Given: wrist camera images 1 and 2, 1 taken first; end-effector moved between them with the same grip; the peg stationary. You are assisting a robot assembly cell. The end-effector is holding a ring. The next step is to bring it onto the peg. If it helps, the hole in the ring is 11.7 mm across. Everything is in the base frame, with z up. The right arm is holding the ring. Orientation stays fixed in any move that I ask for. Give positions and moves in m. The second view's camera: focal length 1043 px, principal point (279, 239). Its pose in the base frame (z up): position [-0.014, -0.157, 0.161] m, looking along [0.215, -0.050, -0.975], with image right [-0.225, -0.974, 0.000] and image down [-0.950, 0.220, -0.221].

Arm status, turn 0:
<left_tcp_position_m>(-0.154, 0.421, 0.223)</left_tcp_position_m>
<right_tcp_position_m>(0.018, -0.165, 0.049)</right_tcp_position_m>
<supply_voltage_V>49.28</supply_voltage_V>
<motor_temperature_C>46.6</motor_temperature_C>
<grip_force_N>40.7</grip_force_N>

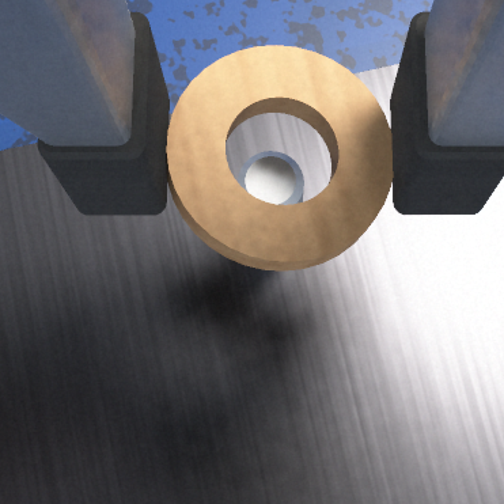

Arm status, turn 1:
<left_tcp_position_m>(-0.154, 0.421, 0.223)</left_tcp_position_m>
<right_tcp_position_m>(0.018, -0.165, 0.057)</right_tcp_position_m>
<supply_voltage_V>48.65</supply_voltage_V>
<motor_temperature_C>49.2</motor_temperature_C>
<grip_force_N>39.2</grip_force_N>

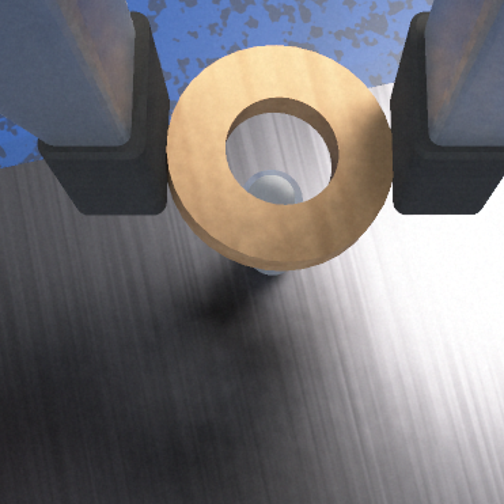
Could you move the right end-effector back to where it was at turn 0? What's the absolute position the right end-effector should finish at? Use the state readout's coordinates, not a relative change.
(0.018, -0.165, 0.049)

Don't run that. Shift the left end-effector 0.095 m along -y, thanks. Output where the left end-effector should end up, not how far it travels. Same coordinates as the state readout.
(-0.154, 0.326, 0.223)
